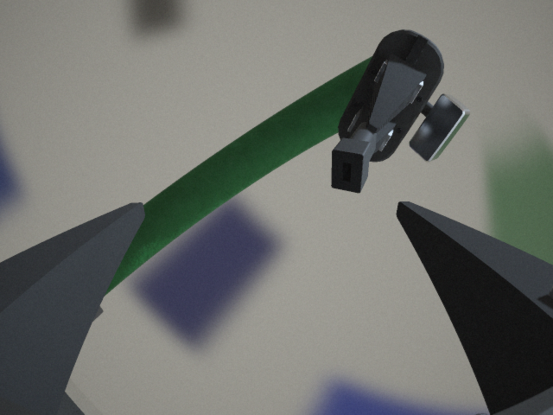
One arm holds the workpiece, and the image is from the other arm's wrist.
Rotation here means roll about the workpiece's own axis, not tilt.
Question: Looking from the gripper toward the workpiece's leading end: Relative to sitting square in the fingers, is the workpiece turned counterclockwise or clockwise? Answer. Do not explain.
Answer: clockwise

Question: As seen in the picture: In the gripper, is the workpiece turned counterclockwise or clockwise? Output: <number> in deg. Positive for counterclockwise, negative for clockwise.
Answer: 25
